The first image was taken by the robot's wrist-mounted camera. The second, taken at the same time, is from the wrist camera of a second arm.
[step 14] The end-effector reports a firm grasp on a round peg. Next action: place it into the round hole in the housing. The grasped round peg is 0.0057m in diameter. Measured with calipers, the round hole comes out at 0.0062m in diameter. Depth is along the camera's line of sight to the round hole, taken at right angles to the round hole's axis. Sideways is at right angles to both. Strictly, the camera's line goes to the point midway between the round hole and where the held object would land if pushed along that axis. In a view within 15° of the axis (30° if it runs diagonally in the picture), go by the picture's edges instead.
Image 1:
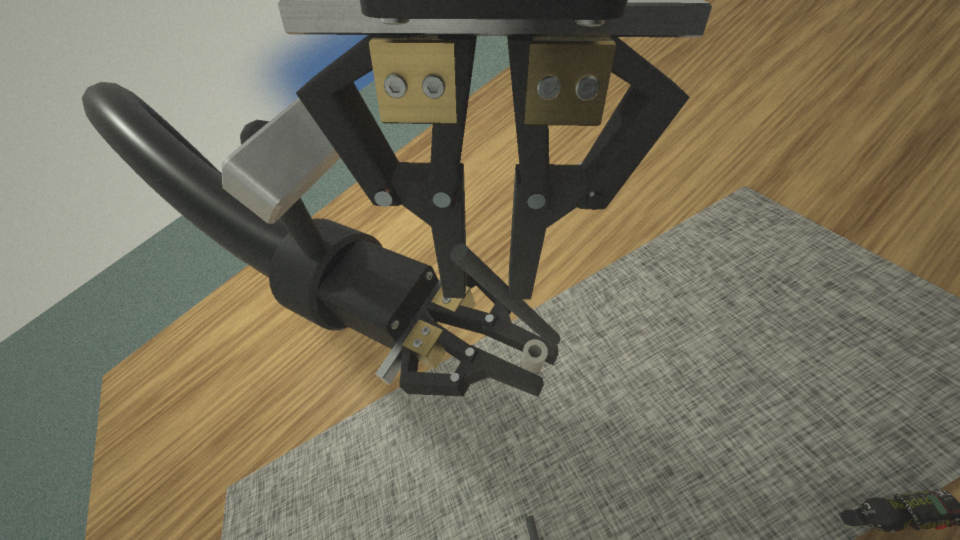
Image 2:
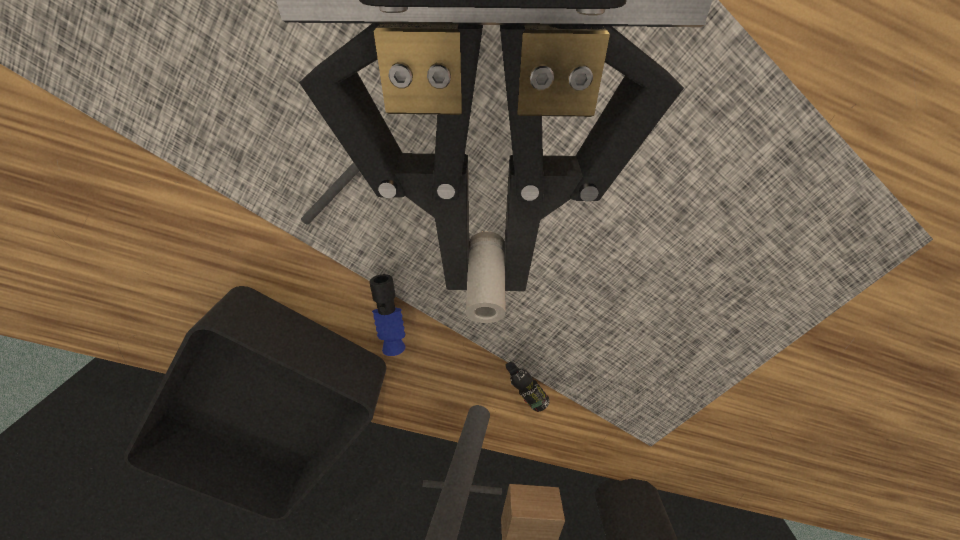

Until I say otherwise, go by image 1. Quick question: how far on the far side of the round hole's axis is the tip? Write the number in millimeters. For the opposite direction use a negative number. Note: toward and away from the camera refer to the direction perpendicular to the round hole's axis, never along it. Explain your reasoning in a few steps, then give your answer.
Image 1: tip at [554, 339], round hole at [535, 351]
Image 2: tip at [479, 413], round hole at [485, 313]
Let g be the gap along the axis, d the offset away from image 1's camera, and s the offset to the right in image 1
s ≈ 5.6 mm
In image 1 it looks 7.2 mm out along the axis: 0.33 g + 0.94 d - 0.04 s = 7.2
In image 2 it looks 26.0 mm out along the axis: 0.86 g - 0.05 d + 0.51 s = 26.0
Solving: g = 26.8 mm, d = -1.5 mm
=> -1.5

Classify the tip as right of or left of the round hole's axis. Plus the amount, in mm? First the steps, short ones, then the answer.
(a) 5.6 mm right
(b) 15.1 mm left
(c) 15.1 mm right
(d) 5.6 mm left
Tip at [554, 339], round hole at [535, 351]
Gap along the axis ≈ 26.9 mm
Pushed straight in, it lands at [545, 358]
Its miss has a component of 12.2 px right
Scale that way ≈ 2.17 px/mm
Offset = 12.2 / 2.17 = 5.6 mm
=> a

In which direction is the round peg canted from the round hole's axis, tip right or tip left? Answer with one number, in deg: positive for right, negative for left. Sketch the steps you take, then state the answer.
Tip at [554, 339]
50 mm back along its center line: [496, 286]
If it were straight, that would be at [577, 283]
The difference has a component of 75.6 px left
At about 3.2 px/mm, that's 75.6 / 3.2 = 23.6 mm
Its rear end leans asin(23.6 / 50) = 28° that way, so its tip points right
=> 28
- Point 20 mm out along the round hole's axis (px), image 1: [540, 336]
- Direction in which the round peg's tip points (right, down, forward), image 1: [0.50, 0.46, 0.73]
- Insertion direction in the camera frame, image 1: [0.01, 0.49, 0.87]
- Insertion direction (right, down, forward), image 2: [0.03, -0.80, 0.60]
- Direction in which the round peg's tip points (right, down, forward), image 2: [0.22, -0.42, 0.88]
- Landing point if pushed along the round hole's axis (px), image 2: [481, 323]
